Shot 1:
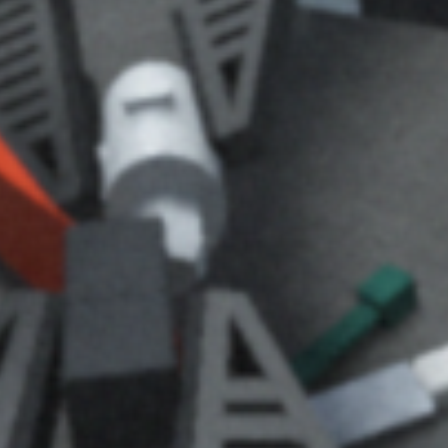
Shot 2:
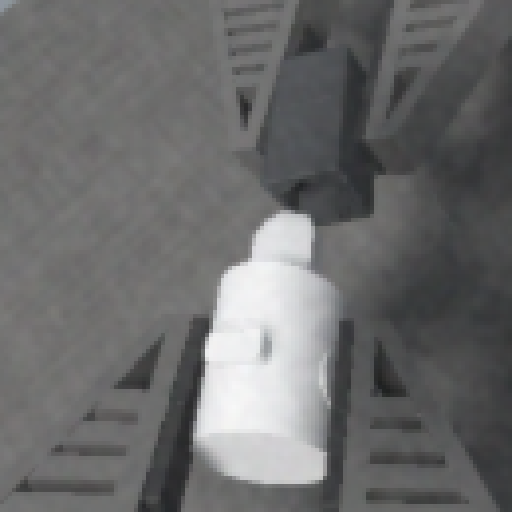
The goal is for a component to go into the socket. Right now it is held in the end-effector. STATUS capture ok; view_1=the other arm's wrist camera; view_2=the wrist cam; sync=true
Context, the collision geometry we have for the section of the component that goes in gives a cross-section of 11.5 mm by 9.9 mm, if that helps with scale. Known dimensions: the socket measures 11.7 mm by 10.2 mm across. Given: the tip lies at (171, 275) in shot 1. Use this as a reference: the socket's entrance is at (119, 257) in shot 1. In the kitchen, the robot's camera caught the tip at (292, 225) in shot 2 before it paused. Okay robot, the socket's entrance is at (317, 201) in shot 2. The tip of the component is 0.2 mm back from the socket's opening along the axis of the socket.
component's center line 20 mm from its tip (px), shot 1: (163, 181)
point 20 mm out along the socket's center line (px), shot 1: (116, 163)
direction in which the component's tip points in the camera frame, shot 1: [0.14, 0.52, -0.84]
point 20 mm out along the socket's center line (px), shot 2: (305, 322)
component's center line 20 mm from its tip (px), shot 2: (277, 344)
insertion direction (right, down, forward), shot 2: [0.03, -0.76, 0.65]
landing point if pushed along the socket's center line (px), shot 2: (292, 224)
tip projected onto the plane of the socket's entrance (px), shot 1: (171, 276)
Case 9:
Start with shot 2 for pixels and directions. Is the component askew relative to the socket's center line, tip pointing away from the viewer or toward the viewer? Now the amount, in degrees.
0°
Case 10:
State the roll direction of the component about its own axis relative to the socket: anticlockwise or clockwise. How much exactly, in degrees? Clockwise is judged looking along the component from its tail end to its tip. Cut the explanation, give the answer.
6° clockwise
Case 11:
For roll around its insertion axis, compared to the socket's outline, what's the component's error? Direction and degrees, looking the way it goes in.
Clockwise 6°
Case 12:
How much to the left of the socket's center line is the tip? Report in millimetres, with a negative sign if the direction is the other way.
3.6
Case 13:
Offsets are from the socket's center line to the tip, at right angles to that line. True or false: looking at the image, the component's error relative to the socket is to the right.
False
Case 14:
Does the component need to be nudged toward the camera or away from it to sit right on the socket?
Toward it
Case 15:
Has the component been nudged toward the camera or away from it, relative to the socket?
Away from it
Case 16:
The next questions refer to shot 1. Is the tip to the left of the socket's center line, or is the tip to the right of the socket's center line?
right
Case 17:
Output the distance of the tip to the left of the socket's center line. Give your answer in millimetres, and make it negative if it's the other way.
-7.0
